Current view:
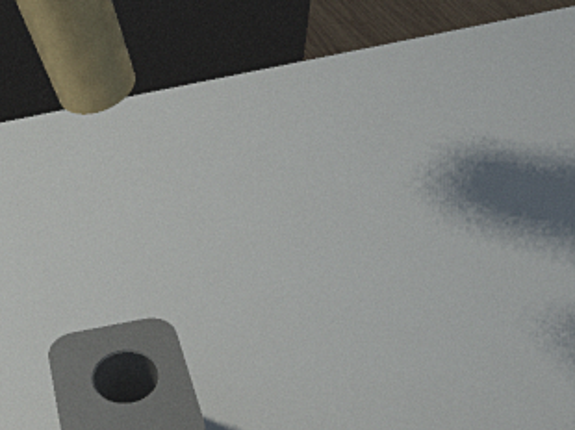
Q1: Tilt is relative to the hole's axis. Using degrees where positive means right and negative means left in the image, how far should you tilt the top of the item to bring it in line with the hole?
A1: 12°

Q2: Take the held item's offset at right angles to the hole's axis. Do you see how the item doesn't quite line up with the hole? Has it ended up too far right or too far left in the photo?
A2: It's ended up too far right.

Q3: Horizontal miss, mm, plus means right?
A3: 2.5 mm

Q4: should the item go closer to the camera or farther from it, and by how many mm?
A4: closer to the camera, 4.9 mm

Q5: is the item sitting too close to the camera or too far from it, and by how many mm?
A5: too far from the camera, 4.9 mm

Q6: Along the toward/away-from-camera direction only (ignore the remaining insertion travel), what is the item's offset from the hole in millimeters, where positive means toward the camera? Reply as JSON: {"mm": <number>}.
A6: {"mm": -4.9}
